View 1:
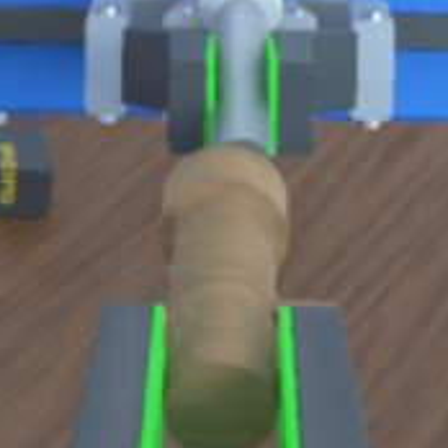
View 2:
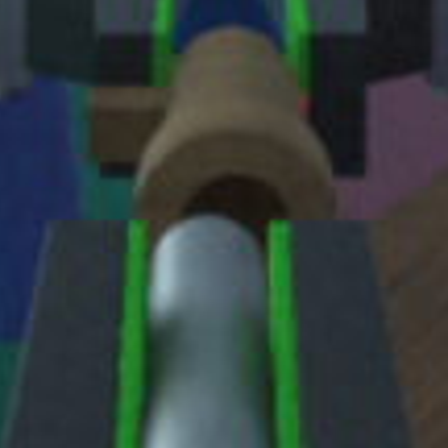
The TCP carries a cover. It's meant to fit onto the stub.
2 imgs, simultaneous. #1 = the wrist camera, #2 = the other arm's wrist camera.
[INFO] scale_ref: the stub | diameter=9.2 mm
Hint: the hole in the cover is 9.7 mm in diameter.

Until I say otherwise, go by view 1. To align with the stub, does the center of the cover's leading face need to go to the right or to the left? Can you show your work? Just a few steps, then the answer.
Leading end at (224, 200), stub at (241, 165)
Gap along the axis ≈ 11.2 mm
Pushed straight on, it lands at (225, 165)
Its miss has a component of 15.7 px to the left
Scale that way ≈ 6.54 px/mm
Offset = 15.7 / 6.54 = 2.4 mm
Final answer: right
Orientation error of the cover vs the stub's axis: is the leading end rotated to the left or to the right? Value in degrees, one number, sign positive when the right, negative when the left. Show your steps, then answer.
Leading end at (224, 200)
30 mm back along its center line: (222, 315)
If it were straight, that would be at (222, 315)
The difference has a component of 0.7 px to the left
At about 7.93 px/mm, that's 0.7 / 7.93 = 0.1 mm
Its tail end leans asin(0.1 / 30) = 0° that way
Final answer: 0
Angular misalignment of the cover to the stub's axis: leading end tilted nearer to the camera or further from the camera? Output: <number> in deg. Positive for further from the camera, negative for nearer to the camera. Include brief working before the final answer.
If it were straight, the cover would be seen about 28° from end-on
It's seen about 28° from end-on
Its tail end leans 28 - 28 = 0°
Final answer: 0
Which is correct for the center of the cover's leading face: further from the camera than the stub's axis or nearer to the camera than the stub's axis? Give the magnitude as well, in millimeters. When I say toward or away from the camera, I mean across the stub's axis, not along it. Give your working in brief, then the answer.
View 1: leading end at (224, 200), stub at (241, 165)
View 2: leading end at (236, 228), stub at (208, 271)
Let g be the gap along the axis, d the offset away from view 1's camera, and s the offset to the right in view 1
s ≈ -2.4 mm
In view 1 it looks 5.0 mm out along the axis: 0.45 g + 0.89 d + 0.01 s = 5.0
In view 2 it looks 3.6 mm out along the axis: 0.32 g - 0.95 d + 0.01 s = 3.6
Solving: g = 11.2 mm, d = 0.0 mm
Final answer: 0.0 mm
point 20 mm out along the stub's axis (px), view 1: (241, 231)
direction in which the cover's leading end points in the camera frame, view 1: [0.02, -0.33, 0.94]
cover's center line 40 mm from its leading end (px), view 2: (232, 110)
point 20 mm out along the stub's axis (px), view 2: (208, 199)
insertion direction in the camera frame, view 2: [0.00, 0.09, -1.00]
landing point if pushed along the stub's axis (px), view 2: (237, 271)
